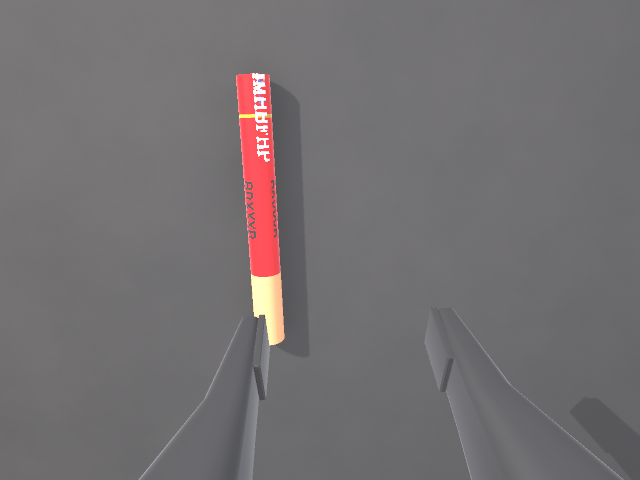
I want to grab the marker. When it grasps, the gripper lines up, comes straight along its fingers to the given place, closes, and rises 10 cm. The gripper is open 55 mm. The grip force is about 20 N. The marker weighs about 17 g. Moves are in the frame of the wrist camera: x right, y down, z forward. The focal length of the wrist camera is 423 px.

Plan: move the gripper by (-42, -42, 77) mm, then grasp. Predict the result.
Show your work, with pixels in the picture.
Open fingertips: (206, 219) and (311, 215)
Their height above the table: 7 mm
Way in: clear.
The fingers overlap it by 13 mm from their tips.
Width at the pads: 15 mm
Once gripped, the pads press on it head-on.
Weight: about 17 g
Center of mass: (262, 218)
The pads can hold that.
Answer: It's held firmly, and lifts cleanly.
